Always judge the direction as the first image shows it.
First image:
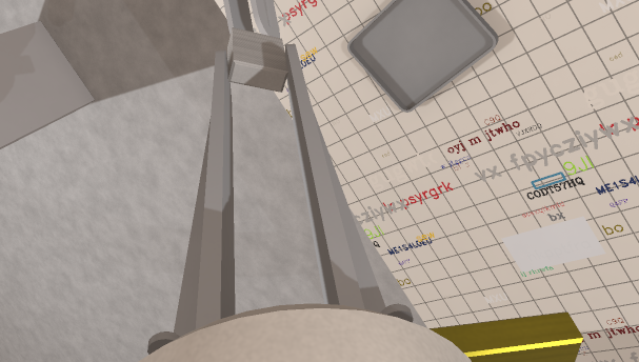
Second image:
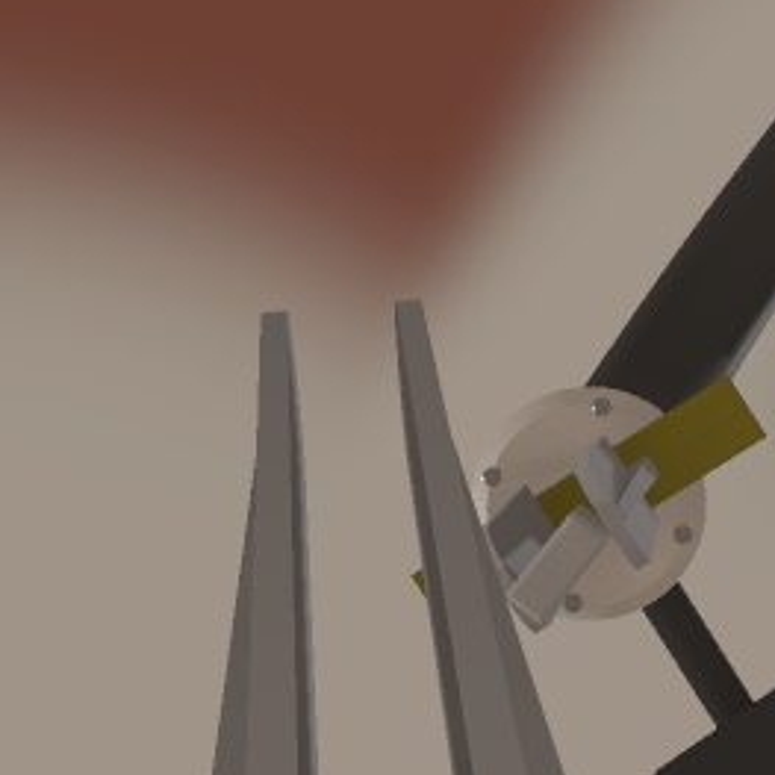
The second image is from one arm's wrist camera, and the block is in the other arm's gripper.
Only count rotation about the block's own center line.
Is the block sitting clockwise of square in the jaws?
yes

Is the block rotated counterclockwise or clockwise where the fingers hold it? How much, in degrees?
clockwise, 19.0 deg
